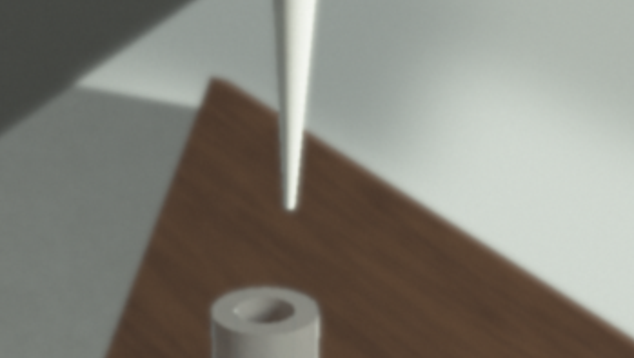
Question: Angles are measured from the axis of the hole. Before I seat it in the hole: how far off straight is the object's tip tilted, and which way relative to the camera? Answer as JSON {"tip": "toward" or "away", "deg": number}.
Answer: {"tip": "away", "deg": 20}
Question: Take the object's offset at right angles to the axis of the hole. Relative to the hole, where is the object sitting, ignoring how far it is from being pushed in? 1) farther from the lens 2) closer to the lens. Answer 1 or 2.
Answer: 2
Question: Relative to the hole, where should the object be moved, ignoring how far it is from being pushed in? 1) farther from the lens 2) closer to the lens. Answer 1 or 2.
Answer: 1
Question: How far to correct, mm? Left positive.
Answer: 3.1 mm
